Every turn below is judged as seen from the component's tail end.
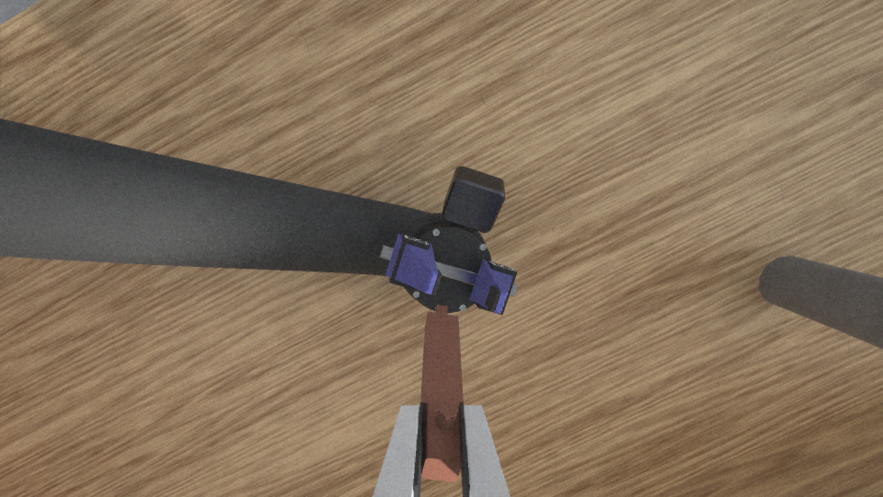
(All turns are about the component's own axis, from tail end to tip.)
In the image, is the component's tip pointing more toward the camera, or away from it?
away
